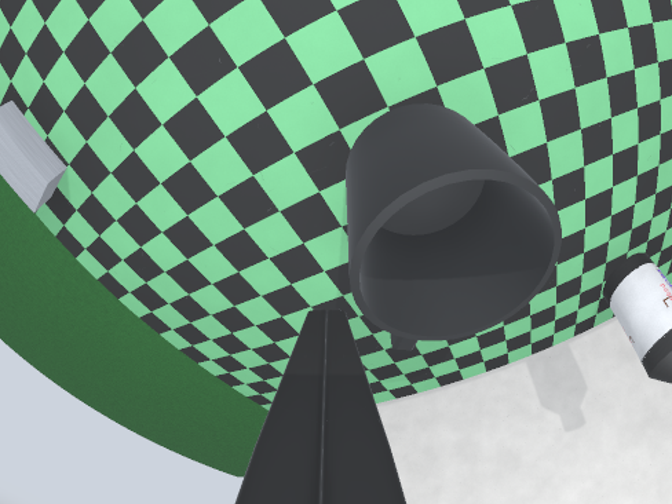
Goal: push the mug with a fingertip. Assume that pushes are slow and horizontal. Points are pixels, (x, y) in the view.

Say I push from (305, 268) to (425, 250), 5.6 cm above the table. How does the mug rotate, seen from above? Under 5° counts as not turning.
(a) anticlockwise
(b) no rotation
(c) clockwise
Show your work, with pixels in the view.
In the view, it goes mostly right.
The center of mass is at (430, 216). Projected to the push's height, it's at (442, 245).
The push's line passes through the center of mass.
Pushing right, through the center of mass, slides it with almost no turn.
Answer: b
